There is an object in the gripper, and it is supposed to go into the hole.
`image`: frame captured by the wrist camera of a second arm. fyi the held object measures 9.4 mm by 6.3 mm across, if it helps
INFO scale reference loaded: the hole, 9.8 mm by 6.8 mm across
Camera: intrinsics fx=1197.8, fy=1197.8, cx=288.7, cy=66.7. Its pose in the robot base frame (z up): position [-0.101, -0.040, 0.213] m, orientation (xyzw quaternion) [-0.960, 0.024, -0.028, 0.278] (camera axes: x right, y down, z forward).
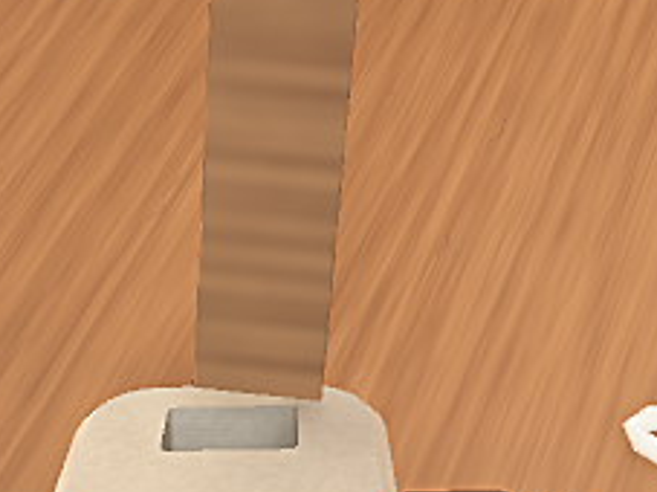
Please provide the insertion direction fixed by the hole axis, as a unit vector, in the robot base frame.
[0.00, -0.73, -0.68]
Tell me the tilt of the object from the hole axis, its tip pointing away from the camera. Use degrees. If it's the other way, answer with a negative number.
10
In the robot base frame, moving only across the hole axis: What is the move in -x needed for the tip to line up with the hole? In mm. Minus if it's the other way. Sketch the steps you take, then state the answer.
Move right ≈ -2.4 mm, along [1.00, -0.02, 0.02]
Move away from the camera ≈ -1.4 mm, along [0.02, 0.68, -0.73]
x: -2.4 × 1.0 + -1.4 × 0.02 = -2.4 mm
Answer: 2.4
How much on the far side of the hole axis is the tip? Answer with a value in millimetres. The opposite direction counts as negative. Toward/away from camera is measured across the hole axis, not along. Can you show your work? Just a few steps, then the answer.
Tip at [261, 369], hole at [230, 427]
Gap along the axis ≈ 3.8 mm
Pushed straight in, it lands at [262, 417]
Its miss has a component of 8.8 px away from the camera
Scale that way ≈ 6.38 px/mm
Offset = 8.8 / 6.38 = 1.4 mm
Answer: 1.4
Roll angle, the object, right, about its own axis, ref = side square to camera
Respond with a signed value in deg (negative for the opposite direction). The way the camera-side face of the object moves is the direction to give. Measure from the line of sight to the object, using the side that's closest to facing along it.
-4
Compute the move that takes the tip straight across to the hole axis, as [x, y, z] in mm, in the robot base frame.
[-2.4, -0.9, 1.0]
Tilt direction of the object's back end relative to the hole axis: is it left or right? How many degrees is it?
Right, 4 degrees
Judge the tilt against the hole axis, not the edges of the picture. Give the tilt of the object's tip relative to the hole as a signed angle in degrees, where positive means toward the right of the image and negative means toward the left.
-4°
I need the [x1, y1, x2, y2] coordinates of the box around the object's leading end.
[192, 339, 326, 401]
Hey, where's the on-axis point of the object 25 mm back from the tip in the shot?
[283, 52]
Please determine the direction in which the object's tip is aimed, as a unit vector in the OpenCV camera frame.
[-0.07, 0.94, 0.34]
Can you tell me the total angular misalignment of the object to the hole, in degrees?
11 degrees
